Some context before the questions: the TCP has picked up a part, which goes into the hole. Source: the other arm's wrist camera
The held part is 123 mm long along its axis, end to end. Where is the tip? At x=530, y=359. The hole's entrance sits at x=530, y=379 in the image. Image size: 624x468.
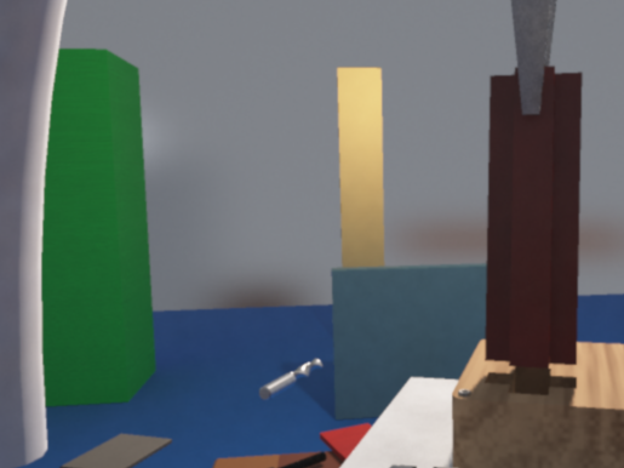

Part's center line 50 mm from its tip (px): x=533, y=246
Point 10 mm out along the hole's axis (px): x=530, y=357
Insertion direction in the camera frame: [0.01, 0.99, 0.11]
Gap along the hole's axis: 8 mm
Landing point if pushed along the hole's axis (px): x=530, y=377
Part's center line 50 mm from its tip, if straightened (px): x=531, y=246
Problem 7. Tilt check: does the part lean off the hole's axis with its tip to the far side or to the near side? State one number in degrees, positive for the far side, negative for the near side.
-6
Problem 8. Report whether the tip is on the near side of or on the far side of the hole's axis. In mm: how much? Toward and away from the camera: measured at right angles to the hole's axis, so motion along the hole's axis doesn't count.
Far side, 3 mm
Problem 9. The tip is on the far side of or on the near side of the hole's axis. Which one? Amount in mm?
Far side, 3 mm
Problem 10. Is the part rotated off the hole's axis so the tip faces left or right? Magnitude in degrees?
Left, 1°
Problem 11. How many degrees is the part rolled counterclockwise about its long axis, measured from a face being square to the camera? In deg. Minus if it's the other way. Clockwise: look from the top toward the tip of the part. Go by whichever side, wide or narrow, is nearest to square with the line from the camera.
-2
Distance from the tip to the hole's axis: 3 mm
